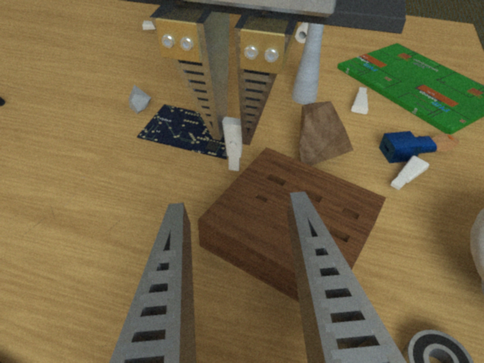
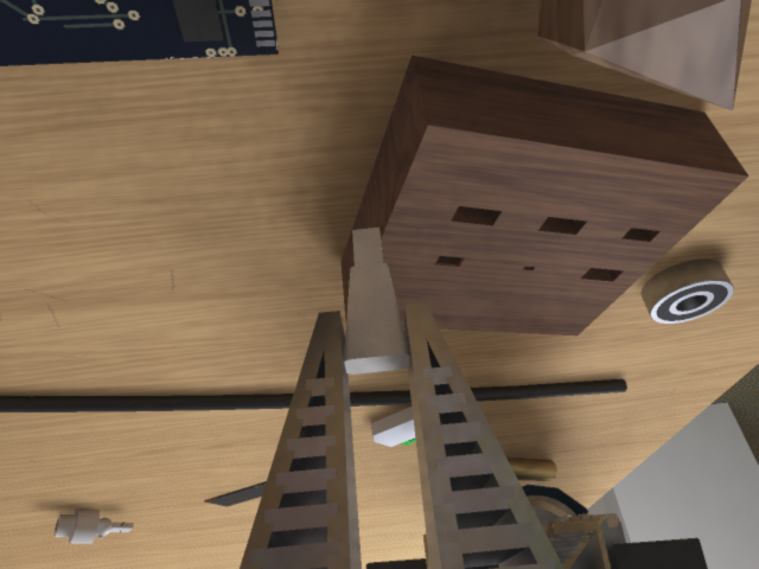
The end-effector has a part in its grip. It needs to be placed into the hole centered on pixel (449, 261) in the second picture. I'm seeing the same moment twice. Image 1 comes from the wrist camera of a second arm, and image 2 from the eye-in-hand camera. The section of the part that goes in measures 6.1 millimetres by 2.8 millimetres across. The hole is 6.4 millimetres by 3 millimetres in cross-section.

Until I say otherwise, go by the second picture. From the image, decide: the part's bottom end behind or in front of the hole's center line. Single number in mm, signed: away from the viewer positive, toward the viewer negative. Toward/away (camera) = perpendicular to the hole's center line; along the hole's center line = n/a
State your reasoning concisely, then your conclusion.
The second picture: tip at (366, 232), hole at (449, 261)
The first picture: tip at (234, 168), hole at (261, 197)
Let g be the gap along the axis, d the offset away from the second picture's camera, and s the offset to the right in the second picture
s ≈ -18.4 mm
In the second picture it looks -10.5 mm out along the axis: 0.81 g + 0.59 d + 0.05 s = -10.5
In the first picture it looks 15.2 mm out along the axis: 0.68 g - 0.73 d - 0.02 s = 15.2
Solving: g = 1.8 mm, d = -18.7 mm
So: -18.7
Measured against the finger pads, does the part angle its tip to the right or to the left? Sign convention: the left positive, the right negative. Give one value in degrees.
0
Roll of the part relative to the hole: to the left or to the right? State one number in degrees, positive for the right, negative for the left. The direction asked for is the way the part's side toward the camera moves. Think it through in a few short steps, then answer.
Across its tip, its midline runs from (353, 234) to (379, 231)
Matched to the hole, that would run from (353, 230) to (379, 234)
So it's rolled about 20° to the left
So: -20
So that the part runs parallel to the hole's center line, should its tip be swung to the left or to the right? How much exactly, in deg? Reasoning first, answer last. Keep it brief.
Tip at (366, 232)
30 mm back along its center line: (376, 348)
If it were straight, that would be at (380, 349)
The difference has a component of 3.7 px to the left
At about 5.11 px/mm, that's 3.7 / 5.11 = 0.7 mm
Its tail end leans asin(0.7 / 30) = 1° that way, so its tip points to the right
So: left, 1°
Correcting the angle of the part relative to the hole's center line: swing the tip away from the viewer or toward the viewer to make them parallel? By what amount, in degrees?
toward, 1°
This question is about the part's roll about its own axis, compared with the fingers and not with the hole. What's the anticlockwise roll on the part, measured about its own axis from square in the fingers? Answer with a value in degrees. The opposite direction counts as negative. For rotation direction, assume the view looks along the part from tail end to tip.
3
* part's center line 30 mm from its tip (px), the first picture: (234, 126)
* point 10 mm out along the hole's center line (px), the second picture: (456, 293)
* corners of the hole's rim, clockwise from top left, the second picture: (439, 256), (463, 258), (458, 265), (435, 263)
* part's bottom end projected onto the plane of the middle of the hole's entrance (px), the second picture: (365, 227)
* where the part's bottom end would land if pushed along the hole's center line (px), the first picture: (234, 170)
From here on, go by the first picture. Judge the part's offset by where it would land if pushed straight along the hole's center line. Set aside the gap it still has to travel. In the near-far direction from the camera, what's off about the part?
It's too far from the camera.
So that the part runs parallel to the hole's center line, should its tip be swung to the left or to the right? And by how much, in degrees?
left, 1°
